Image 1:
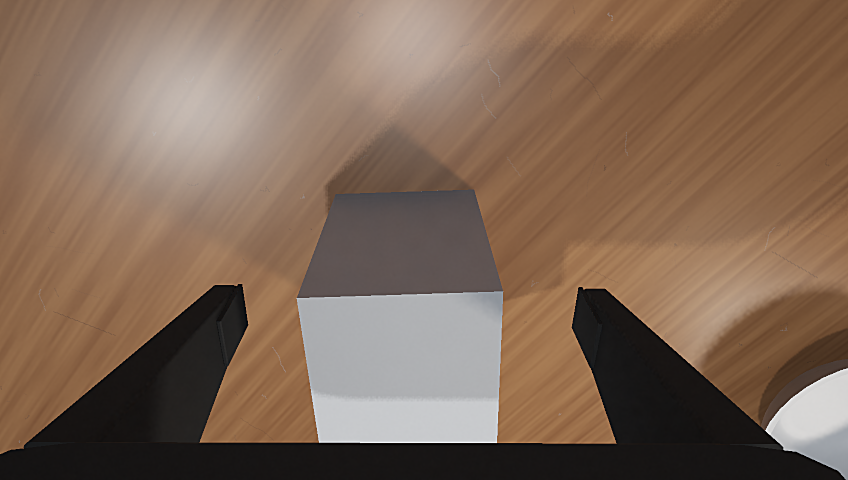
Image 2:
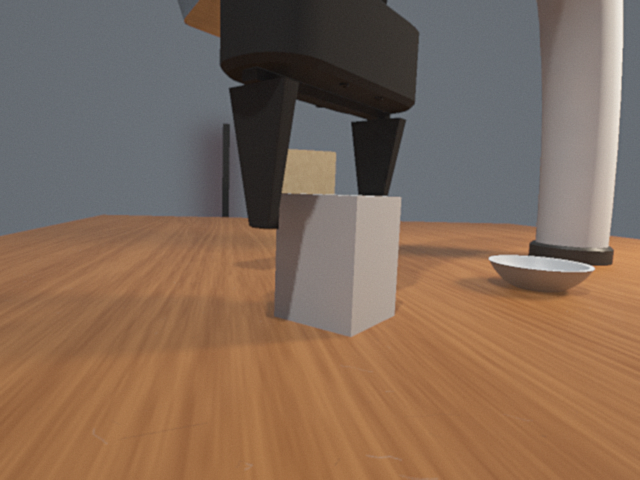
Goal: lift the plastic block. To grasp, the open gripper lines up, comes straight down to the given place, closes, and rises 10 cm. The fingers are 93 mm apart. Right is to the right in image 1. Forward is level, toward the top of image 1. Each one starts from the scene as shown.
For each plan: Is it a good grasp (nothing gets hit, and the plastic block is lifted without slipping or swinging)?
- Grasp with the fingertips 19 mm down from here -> Yes.
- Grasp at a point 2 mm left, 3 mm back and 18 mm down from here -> Yes.
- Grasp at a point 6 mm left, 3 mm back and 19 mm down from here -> Yes.
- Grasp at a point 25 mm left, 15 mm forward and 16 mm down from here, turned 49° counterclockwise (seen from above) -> No.
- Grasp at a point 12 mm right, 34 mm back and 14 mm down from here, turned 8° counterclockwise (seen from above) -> Yes.
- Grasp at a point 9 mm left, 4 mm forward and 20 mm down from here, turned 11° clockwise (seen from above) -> Yes.
